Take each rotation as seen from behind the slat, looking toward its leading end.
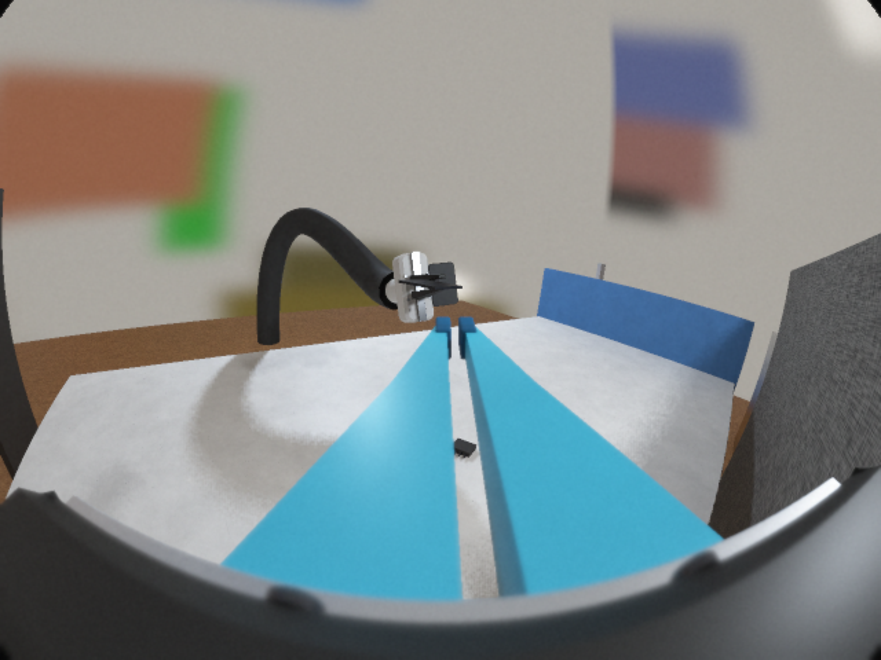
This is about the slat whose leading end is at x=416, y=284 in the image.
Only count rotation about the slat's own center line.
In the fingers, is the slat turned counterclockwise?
yes
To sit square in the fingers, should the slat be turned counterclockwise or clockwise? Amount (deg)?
16° clockwise
